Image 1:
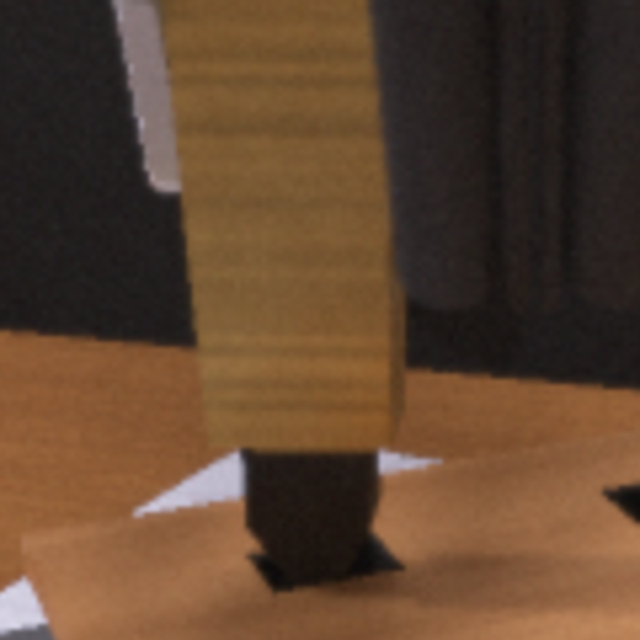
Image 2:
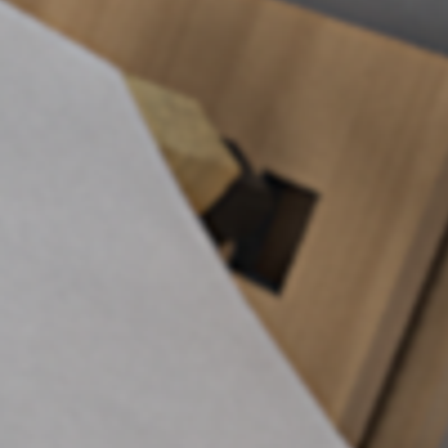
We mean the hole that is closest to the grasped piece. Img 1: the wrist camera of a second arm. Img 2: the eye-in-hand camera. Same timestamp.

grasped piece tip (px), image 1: (318, 575)
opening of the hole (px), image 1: (324, 561)
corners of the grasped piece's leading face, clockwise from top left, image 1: (296, 567), (346, 568), (341, 584), (290, 582)
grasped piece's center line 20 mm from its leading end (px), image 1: (301, 288)
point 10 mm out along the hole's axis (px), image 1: (317, 424)
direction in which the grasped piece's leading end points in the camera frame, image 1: [0.00, 0.90, 0.44]
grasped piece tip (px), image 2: (256, 209)
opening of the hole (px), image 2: (271, 232)
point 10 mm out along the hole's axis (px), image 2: (191, 210)
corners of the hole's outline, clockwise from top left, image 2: (264, 172), (317, 196), (278, 293), (227, 266)
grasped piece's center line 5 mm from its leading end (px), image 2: (217, 198)
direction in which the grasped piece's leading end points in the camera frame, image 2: [0.74, 0.22, 0.63]
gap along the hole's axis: 0.1 mm
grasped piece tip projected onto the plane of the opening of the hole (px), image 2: (257, 209)
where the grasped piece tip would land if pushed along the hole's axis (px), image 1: (318, 577)

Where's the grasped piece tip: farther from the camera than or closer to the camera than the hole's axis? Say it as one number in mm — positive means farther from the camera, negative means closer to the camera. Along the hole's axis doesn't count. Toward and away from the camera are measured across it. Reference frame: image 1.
-2.5

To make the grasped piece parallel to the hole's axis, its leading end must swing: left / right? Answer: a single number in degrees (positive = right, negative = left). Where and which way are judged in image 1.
0.0

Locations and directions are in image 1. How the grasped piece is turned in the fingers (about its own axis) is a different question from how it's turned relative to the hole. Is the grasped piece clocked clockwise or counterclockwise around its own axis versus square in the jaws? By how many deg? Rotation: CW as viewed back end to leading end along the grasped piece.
2.8° clockwise

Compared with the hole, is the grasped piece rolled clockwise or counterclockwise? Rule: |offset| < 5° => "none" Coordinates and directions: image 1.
clockwise

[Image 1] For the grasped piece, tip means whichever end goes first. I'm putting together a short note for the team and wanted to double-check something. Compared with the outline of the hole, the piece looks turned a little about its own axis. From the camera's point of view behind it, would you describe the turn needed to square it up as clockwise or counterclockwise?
Counterclockwise
